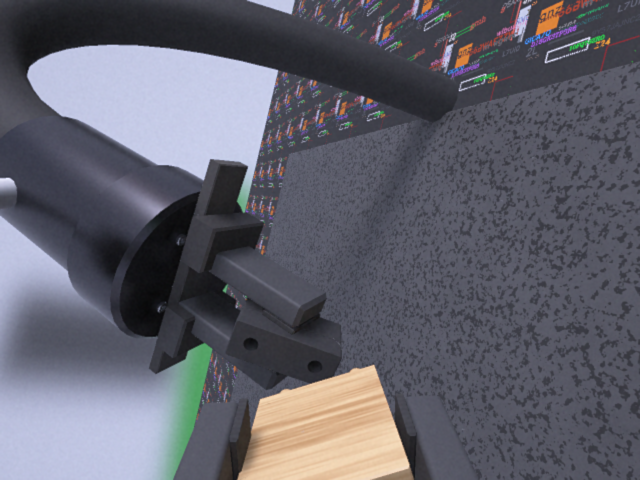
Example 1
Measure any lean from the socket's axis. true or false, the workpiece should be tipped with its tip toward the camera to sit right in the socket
true
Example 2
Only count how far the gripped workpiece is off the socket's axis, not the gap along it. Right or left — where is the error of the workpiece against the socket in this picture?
Right
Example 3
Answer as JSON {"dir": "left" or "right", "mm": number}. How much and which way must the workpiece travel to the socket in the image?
{"dir": "left", "mm": 15.3}
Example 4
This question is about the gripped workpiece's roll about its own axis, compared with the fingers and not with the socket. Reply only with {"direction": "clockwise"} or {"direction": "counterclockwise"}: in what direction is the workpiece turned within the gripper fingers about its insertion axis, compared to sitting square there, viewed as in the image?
{"direction": "counterclockwise"}
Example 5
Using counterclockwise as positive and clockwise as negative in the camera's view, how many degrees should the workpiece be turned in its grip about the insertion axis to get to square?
-16°
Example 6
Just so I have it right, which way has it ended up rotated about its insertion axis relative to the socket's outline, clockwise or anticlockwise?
Anticlockwise
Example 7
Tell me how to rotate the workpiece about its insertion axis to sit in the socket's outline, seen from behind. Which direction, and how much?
Clockwise, 38 degrees
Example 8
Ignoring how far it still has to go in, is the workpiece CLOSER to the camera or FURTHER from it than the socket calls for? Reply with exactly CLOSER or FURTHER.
FURTHER
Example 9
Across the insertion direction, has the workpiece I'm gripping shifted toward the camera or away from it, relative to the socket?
It has shifted away from the camera.
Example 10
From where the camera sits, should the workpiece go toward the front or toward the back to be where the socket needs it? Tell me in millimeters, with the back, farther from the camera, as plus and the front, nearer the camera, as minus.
-3.1 mm
